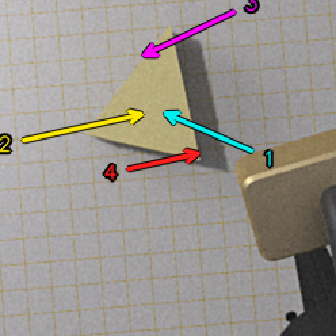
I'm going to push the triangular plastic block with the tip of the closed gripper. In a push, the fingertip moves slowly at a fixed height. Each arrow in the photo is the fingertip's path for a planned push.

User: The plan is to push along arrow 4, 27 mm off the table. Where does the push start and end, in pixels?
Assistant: From (128, 168) to (197, 153)

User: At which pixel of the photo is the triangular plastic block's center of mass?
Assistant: (152, 107)

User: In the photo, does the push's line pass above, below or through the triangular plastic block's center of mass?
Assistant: Below it

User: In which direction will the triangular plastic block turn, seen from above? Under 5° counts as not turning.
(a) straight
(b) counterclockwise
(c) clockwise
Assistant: b
